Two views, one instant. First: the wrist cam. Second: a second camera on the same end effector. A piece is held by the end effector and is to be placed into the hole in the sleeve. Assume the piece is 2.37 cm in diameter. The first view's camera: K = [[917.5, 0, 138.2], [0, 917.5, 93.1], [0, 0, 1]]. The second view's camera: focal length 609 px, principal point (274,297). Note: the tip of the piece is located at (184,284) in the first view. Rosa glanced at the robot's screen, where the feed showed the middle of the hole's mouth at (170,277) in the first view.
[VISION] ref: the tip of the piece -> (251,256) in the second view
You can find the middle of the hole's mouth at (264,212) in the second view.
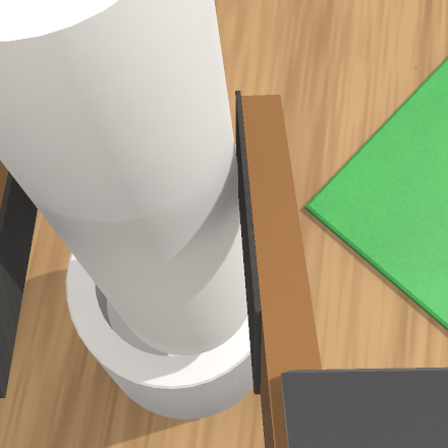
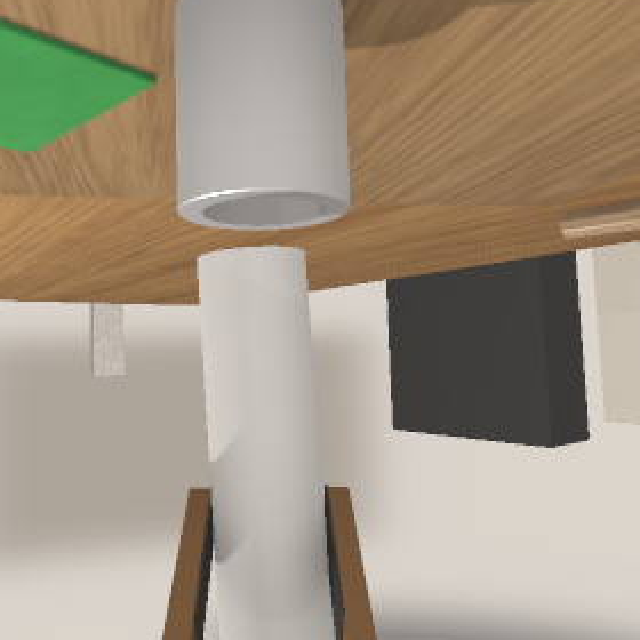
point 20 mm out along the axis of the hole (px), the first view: (161,246)
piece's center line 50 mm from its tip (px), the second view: (267,488)
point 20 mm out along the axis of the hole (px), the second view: (266,300)
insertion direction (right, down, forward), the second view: [-0.03, -1.00, 0.09]
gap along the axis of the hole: 10.6 mm
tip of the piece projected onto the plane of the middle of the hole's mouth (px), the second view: (249,209)
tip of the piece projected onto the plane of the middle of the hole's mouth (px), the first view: (188,299)

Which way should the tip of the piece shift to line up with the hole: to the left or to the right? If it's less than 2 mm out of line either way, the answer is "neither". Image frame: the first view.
left

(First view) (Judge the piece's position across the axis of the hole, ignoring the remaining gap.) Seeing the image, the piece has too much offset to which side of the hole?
The right

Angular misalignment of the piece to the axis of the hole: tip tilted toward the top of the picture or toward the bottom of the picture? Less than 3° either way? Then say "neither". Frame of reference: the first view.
neither

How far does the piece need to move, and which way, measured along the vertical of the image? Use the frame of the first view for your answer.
4.0 mm toward the top

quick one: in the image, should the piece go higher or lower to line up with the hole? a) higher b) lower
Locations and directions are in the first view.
a

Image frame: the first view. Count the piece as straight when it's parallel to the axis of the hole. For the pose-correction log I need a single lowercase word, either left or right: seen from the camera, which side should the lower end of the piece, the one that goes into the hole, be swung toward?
left

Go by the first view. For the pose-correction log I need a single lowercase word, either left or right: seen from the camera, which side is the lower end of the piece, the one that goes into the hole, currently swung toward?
right

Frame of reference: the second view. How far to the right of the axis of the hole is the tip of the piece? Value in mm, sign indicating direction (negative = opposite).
-3.2
